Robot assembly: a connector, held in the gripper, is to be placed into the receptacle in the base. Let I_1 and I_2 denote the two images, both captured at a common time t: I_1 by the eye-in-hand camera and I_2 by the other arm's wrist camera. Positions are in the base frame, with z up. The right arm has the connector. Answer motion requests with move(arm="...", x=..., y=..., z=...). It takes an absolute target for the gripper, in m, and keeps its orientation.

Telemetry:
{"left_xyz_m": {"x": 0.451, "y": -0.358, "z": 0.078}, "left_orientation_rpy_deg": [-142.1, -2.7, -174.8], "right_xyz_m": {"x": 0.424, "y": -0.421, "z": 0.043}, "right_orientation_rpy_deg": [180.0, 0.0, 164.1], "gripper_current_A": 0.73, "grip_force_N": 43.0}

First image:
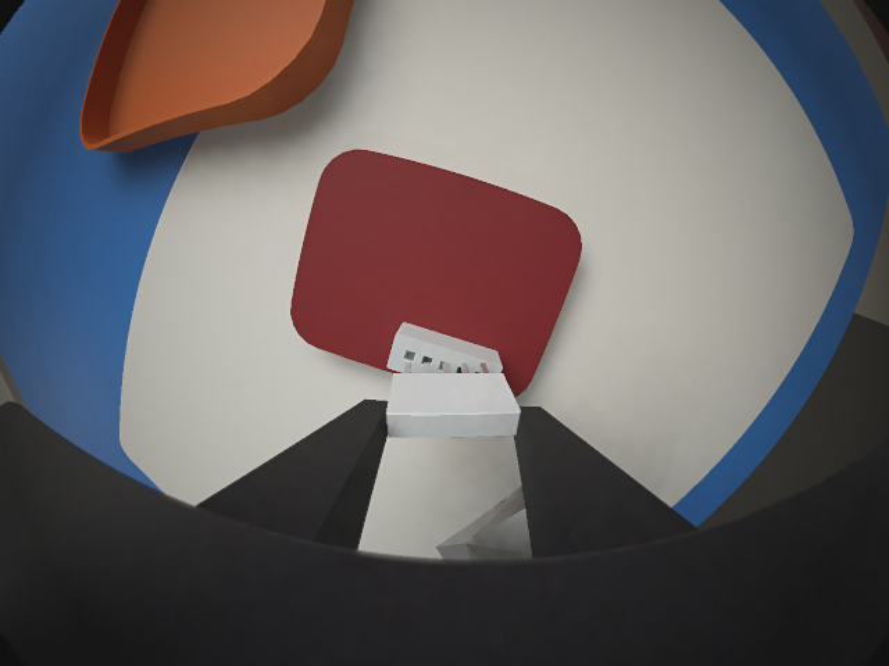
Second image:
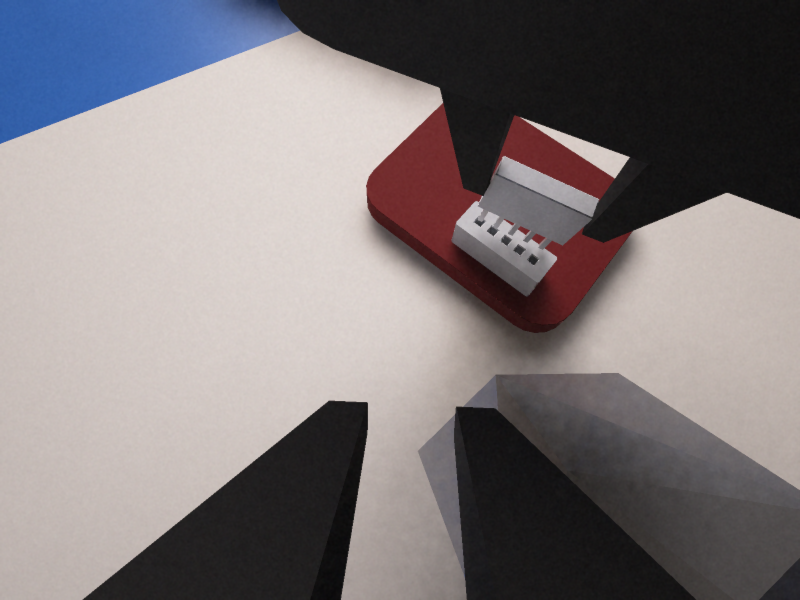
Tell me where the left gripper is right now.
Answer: {"x": 0.451, "y": -0.358, "z": 0.078}
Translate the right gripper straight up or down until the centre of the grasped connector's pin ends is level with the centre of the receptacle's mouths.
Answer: move(arm="right", x=0.424, y=-0.421, z=0.040)
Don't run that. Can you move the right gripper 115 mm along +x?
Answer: move(arm="right", x=0.539, y=-0.421, z=0.043)
